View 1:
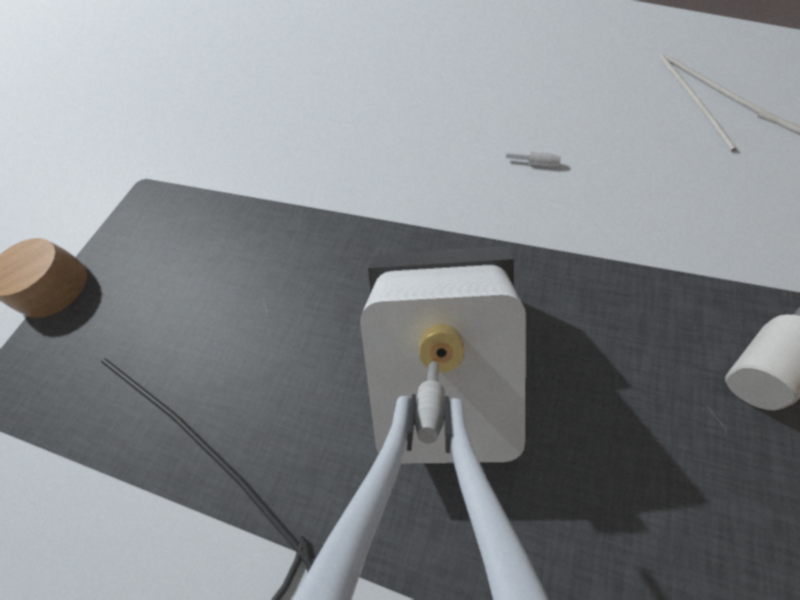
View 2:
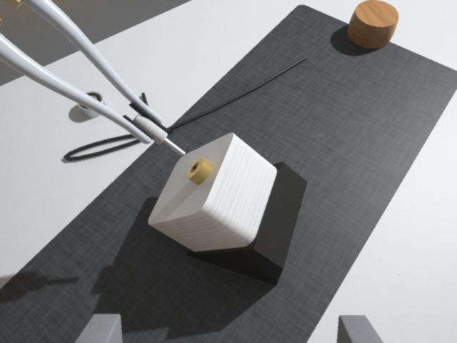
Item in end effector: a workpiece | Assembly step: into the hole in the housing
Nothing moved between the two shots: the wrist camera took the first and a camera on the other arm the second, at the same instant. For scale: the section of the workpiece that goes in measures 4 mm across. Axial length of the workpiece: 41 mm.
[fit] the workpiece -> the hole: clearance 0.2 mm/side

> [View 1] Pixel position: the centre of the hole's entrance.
(441, 352)
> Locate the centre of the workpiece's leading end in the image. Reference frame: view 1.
(434, 365)
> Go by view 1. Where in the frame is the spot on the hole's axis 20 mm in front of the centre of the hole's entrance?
(441, 377)
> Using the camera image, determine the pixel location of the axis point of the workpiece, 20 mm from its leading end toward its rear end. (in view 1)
(431, 395)
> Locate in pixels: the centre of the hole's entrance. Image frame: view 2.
(194, 167)
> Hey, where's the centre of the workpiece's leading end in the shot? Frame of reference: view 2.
(184, 154)
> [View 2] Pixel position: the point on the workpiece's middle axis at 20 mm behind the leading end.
(160, 137)
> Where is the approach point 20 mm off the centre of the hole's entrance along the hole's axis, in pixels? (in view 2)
(172, 151)
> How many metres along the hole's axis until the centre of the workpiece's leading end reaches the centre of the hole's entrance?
0.0114 m
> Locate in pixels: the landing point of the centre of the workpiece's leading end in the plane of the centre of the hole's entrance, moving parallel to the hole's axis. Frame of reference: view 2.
(196, 164)
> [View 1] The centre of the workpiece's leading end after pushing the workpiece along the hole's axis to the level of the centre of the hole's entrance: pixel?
(434, 352)
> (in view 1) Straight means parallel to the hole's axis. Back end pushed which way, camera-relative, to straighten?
Toward the camera.
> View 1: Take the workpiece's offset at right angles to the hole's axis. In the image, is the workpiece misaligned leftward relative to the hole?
Yes
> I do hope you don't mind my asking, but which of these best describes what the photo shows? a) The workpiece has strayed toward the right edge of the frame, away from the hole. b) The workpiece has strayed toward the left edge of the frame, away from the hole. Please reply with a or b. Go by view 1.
b
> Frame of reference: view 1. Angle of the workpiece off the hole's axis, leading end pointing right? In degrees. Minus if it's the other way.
2
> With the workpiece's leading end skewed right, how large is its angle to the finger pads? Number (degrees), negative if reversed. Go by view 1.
2
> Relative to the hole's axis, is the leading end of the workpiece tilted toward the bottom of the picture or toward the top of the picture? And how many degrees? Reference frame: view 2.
1 deg down
